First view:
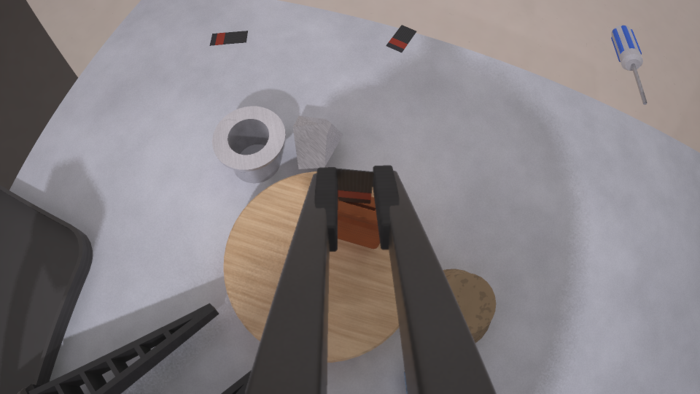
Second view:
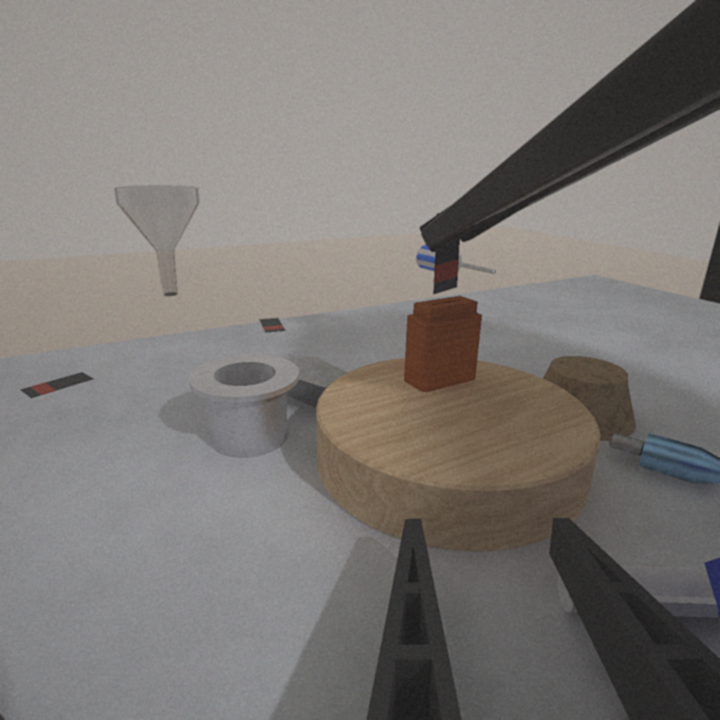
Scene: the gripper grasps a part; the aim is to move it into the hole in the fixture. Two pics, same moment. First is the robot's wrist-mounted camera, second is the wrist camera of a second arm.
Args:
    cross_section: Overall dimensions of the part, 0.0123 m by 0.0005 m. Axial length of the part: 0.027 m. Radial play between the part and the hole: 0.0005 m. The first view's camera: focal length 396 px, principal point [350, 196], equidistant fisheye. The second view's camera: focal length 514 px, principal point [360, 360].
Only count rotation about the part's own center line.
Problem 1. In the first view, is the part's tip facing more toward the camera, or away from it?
away
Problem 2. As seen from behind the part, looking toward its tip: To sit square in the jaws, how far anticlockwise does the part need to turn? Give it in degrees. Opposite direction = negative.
+8
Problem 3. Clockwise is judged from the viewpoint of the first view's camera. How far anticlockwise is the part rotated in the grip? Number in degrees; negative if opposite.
-8
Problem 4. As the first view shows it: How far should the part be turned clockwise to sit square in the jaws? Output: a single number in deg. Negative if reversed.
-8
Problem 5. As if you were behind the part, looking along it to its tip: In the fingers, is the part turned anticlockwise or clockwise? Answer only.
clockwise
